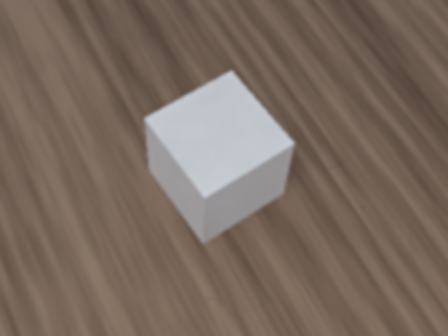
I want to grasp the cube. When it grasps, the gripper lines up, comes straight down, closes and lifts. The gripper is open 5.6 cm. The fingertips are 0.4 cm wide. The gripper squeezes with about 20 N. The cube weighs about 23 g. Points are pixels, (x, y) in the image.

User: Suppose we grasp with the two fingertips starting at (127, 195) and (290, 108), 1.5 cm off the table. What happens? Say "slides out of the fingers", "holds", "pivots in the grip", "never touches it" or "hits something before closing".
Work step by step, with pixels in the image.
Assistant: Way in: clear.
The fingers overlap it by 1.4 cm from their tips.
Width at the pads: 2.9 cm
Once gripped, the pads press on it head-on.
Weight: about 23 g
Center of mass: (217, 157), 0.3 cm horizontally from the middle of where it's gripped
The pads can hold that.
Answer: holds
